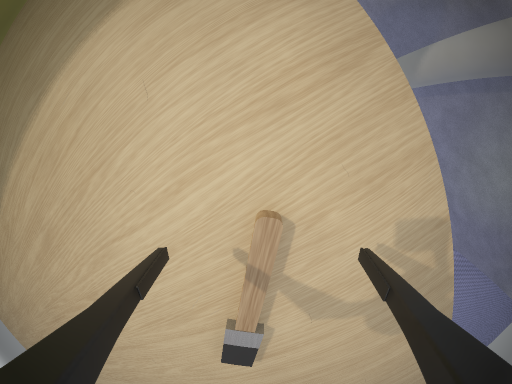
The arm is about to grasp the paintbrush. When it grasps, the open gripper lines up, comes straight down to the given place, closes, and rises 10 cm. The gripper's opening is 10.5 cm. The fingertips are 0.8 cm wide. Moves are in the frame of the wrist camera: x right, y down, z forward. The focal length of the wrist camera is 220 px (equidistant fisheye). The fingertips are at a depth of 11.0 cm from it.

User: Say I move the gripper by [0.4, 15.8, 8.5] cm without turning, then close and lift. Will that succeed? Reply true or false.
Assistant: false

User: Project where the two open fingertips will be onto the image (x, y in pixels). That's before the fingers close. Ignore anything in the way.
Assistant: [216, 360] and [308, 361]

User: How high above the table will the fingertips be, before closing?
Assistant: 0.7 cm
